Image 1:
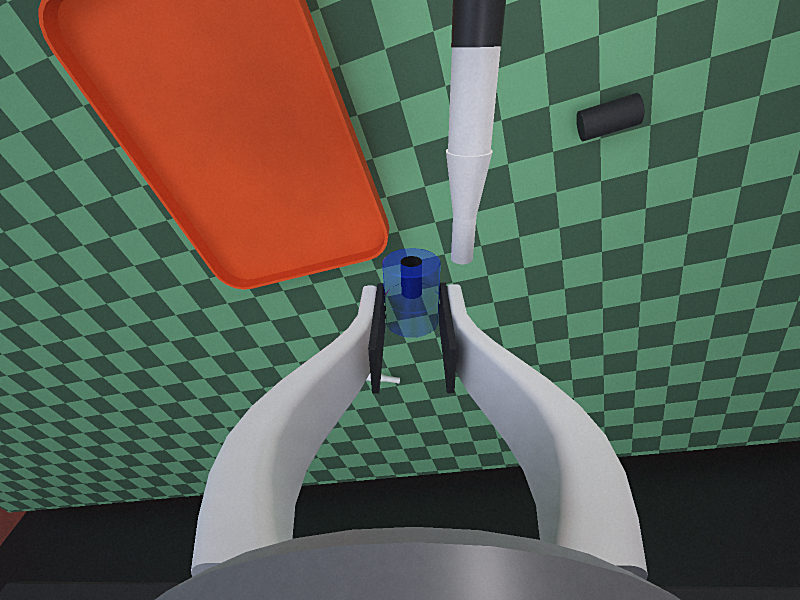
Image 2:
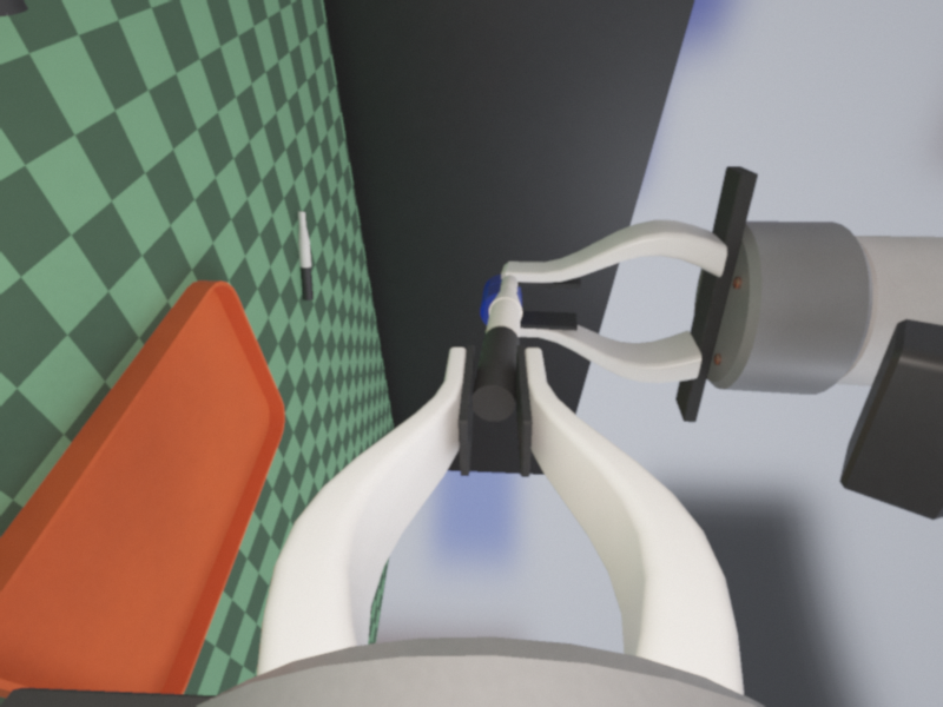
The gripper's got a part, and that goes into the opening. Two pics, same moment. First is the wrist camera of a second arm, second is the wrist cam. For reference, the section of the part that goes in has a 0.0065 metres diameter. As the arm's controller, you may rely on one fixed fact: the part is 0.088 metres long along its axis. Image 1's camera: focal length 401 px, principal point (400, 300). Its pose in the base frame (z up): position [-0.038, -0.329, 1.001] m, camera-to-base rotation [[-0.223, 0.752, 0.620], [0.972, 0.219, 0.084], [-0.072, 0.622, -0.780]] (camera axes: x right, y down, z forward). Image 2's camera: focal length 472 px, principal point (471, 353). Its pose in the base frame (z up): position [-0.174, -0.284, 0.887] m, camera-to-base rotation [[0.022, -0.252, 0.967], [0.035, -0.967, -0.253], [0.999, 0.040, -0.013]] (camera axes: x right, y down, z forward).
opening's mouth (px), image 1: (411, 261)
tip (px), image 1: (461, 259)
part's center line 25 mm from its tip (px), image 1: (467, 175)
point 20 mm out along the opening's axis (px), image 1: (410, 199)
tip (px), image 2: (509, 281)
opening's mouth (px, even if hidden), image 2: (500, 312)
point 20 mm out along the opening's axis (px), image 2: (499, 333)
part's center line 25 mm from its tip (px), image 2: (506, 305)
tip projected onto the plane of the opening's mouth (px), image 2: (509, 279)
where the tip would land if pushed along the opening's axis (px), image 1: (461, 266)

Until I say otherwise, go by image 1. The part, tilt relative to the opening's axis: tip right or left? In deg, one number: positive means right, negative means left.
0

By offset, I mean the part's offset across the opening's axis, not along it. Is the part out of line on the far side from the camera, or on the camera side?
On the camera side, 2.7 mm.

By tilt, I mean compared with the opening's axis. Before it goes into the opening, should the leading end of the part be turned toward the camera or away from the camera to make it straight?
away

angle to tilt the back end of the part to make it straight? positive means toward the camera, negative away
+2°

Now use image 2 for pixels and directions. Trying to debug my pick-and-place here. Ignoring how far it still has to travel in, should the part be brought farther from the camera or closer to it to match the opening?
Farther

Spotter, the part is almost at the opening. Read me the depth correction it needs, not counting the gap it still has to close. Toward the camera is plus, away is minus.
-15.2 mm

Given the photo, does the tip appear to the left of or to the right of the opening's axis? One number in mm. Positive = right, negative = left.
3.1
